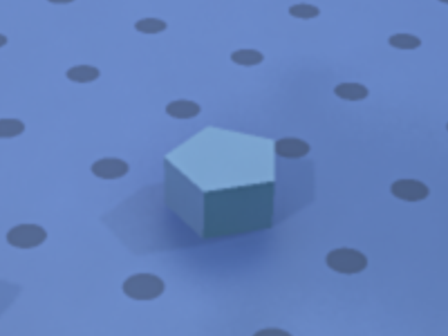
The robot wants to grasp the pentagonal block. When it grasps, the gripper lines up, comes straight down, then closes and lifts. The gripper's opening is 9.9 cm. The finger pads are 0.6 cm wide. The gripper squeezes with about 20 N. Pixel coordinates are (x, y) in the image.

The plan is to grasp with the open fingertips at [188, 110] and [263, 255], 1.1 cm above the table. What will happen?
It's held firmly, and lifts cleanly.
